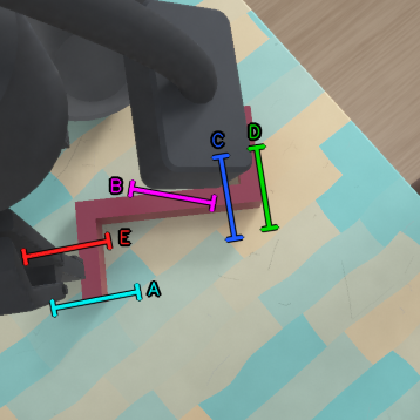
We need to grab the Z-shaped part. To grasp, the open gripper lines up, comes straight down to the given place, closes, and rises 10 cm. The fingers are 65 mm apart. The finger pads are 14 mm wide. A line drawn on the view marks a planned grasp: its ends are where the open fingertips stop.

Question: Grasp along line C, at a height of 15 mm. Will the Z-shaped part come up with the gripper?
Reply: Yes.
